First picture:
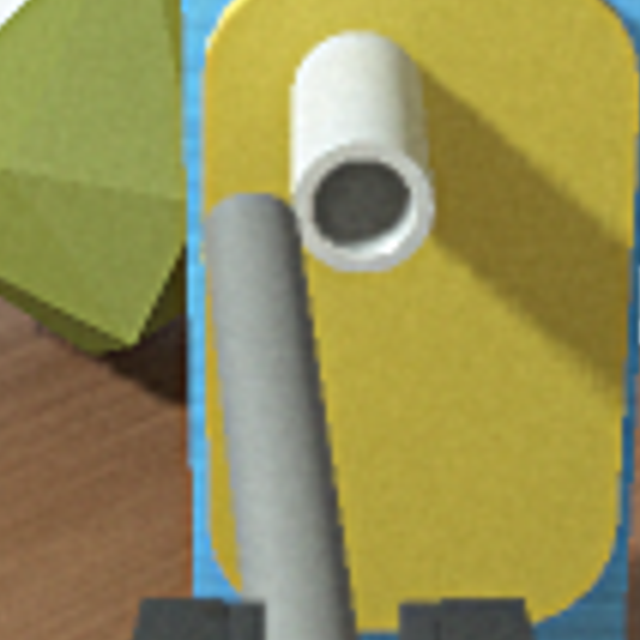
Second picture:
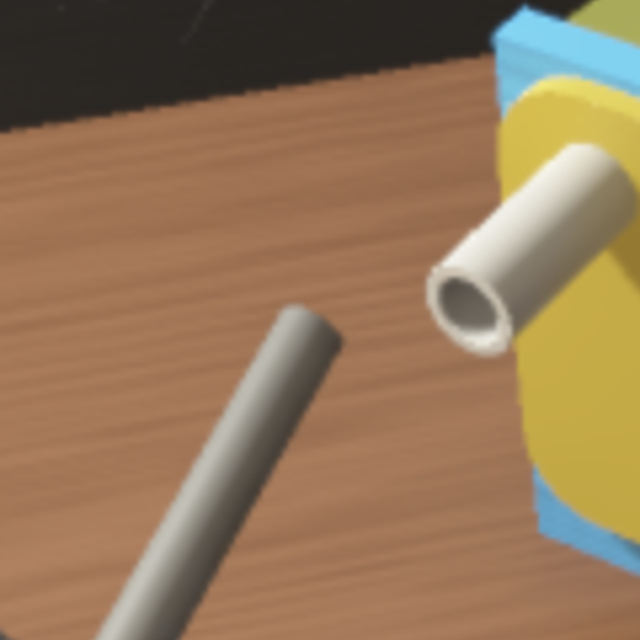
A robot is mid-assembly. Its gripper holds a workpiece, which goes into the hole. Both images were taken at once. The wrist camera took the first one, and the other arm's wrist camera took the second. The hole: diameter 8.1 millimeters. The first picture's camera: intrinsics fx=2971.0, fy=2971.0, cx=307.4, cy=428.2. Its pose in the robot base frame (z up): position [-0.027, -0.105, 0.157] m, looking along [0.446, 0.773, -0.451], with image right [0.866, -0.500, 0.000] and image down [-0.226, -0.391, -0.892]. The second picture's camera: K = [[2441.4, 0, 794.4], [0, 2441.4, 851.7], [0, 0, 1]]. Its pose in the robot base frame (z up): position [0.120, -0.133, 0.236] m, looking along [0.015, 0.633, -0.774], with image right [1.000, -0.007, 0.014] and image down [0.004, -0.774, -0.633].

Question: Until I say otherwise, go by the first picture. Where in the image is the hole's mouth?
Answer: (362,208)
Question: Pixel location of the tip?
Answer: (250,228)
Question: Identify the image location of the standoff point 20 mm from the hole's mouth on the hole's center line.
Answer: (367,311)
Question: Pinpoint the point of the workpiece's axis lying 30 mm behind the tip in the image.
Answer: (287,519)
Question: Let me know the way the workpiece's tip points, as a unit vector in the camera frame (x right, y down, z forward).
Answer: [-0.10, -0.71, 0.70]
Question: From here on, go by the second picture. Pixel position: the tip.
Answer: (313,327)
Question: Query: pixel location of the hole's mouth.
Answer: (468,310)
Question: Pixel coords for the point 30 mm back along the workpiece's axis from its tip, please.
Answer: (181,561)
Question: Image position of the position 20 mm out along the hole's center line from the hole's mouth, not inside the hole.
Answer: (360,413)
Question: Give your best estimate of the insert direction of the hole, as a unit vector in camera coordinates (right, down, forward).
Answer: [0.49, -0.67, 0.56]
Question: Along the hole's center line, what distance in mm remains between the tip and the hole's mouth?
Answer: 15.6 mm
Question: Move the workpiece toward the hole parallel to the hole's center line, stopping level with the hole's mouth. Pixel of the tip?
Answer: (398,249)
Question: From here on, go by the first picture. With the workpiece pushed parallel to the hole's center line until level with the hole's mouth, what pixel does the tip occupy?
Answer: (254,151)
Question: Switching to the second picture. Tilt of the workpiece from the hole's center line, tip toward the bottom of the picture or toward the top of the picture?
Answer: Up
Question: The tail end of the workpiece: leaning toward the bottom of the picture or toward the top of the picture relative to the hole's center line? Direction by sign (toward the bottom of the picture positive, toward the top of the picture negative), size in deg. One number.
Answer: 16.0
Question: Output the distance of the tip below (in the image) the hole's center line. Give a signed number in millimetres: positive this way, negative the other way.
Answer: -9.8
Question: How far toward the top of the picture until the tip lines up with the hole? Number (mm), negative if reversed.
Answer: -9.8
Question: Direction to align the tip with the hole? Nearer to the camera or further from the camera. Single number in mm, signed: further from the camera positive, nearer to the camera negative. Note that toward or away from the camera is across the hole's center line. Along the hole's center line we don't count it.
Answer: -1.8
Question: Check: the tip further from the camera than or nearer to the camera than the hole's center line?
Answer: Further
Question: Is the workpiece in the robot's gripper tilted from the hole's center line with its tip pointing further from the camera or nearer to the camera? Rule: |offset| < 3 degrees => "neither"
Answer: Nearer
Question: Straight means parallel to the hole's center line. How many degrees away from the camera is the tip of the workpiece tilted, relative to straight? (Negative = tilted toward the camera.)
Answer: -10.7°
